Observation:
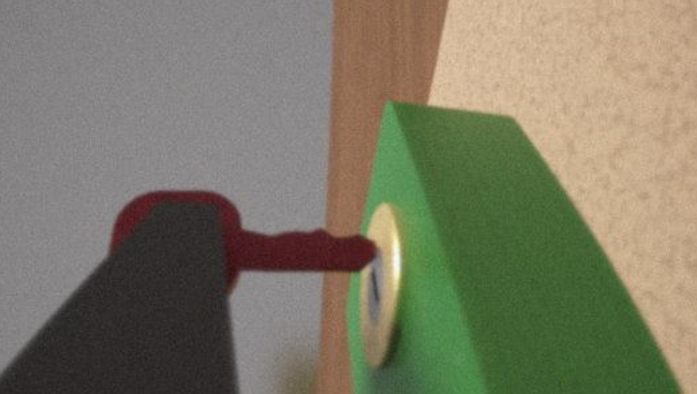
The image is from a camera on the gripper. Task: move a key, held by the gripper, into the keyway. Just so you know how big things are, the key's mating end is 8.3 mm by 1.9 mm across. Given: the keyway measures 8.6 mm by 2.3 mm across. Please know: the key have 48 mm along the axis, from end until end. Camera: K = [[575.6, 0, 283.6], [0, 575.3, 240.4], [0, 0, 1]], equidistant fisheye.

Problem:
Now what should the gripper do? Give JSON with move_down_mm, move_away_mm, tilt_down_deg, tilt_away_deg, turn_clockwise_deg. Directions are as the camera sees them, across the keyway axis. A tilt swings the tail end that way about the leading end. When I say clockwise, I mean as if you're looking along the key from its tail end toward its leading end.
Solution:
{"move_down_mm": 6.4, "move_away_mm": 0.7, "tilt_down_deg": -3, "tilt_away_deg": -3, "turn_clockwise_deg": -20}

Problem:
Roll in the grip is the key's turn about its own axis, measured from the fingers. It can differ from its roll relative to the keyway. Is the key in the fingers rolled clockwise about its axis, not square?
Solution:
Yes

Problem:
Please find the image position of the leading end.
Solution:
[375, 250]

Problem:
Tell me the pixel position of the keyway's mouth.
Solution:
[375, 285]

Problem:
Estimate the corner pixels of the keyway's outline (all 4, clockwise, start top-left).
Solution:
[373, 265], [379, 297], [377, 306], [371, 274]

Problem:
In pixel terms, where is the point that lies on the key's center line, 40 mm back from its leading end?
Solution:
[153, 247]

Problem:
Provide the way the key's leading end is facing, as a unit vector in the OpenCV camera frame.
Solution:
[1.00, 0.01, -0.01]

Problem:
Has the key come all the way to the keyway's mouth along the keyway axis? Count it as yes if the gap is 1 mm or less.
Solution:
Yes

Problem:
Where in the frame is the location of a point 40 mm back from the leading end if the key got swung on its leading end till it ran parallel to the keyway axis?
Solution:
[151, 234]

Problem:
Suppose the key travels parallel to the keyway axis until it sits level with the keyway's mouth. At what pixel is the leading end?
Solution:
[378, 250]
